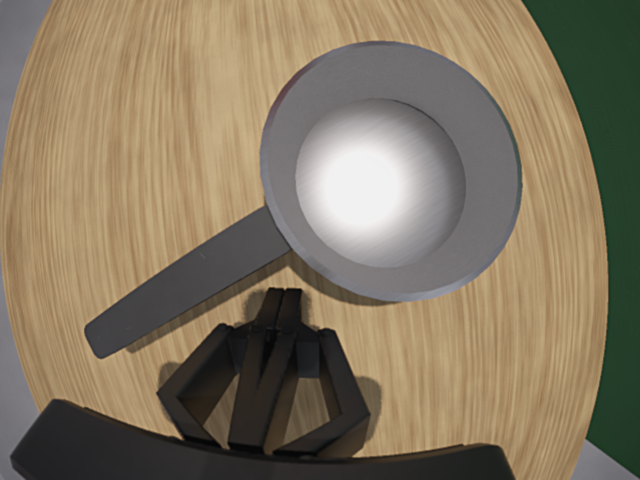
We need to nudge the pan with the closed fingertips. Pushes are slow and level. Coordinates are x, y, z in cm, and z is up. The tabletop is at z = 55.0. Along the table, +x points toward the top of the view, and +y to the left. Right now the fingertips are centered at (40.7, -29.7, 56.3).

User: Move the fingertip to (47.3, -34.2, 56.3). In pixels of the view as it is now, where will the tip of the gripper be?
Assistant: (370, 182)

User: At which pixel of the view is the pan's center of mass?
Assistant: (373, 180)

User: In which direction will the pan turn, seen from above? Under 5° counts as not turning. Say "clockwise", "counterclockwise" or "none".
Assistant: none
